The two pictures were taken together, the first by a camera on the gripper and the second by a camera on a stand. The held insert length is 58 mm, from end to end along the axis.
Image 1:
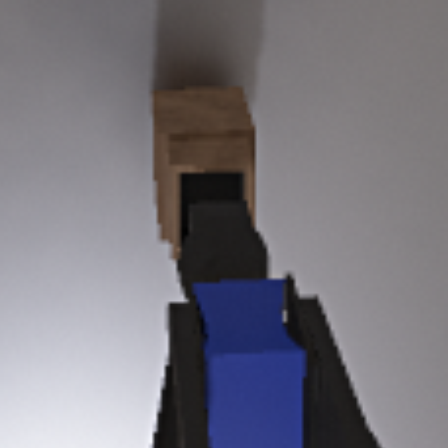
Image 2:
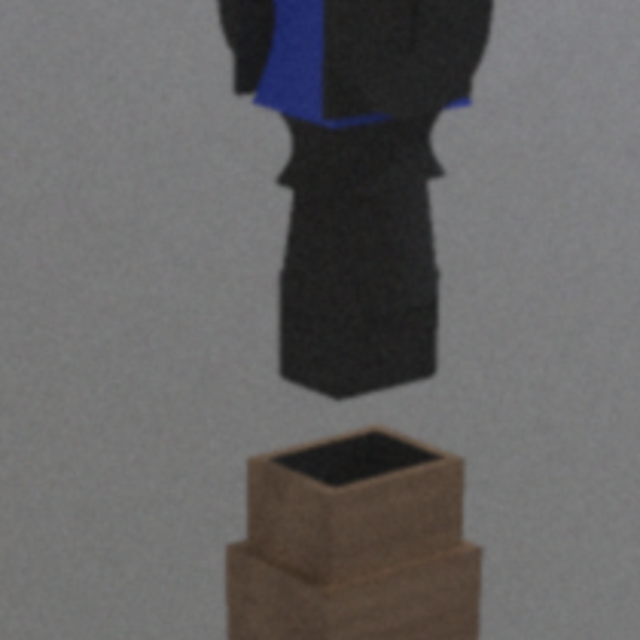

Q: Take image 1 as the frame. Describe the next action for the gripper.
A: It's lined up and straight, so slide it straight in.
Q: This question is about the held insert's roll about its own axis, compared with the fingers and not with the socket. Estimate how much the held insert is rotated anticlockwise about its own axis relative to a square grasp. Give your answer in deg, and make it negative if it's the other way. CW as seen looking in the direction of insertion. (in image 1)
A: 0
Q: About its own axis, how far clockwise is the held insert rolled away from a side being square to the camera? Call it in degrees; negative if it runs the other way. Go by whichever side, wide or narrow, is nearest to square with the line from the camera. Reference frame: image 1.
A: 10
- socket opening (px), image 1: (212,212)
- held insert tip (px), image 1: (217,237)
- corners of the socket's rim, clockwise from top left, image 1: (178,173), (245,170), (245,250), (179,253)
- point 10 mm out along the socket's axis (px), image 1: (216,234)
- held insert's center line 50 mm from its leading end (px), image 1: (247,383)
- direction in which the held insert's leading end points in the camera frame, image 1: [-0.03, -0.37, 0.93]
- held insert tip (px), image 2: (357,378)
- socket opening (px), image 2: (356,458)
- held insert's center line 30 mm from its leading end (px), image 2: (361,153)
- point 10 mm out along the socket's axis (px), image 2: (357,386)
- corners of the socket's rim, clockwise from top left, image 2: (265,458), (377,429), (446,458), (334,488)
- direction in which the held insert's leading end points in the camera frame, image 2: [-0.03, 0.91, 0.41]
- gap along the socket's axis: 11.1 mm
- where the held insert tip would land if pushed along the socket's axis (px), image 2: (356,458)
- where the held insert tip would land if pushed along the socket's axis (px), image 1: (212,212)
